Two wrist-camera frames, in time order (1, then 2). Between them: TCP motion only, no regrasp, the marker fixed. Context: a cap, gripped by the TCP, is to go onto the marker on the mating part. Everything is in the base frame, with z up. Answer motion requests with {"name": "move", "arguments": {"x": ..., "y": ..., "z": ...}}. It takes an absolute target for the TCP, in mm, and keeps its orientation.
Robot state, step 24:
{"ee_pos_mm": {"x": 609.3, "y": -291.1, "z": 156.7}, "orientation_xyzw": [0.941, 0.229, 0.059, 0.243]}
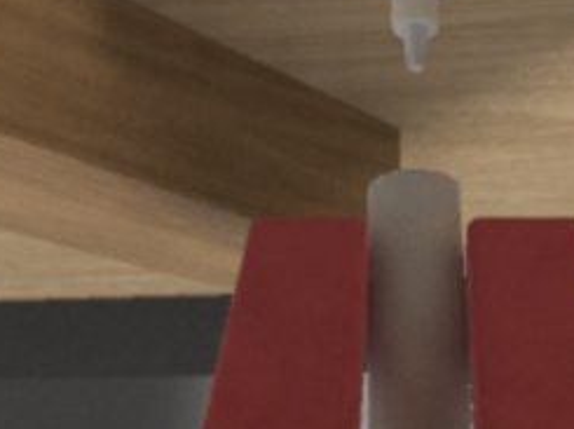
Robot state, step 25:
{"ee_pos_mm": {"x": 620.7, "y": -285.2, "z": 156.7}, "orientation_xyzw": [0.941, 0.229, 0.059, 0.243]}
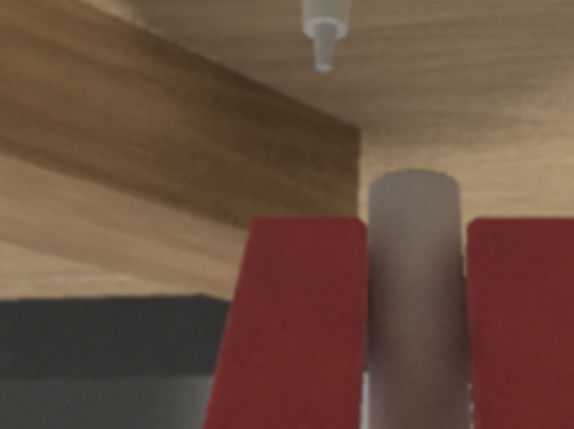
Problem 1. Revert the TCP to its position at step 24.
{"name": "move", "arguments": {"x": 609.3, "y": -291.1, "z": 156.7}}
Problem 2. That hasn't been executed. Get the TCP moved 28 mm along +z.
{"name": "move", "arguments": {"x": 620.7, "y": -285.2, "z": 184.7}}
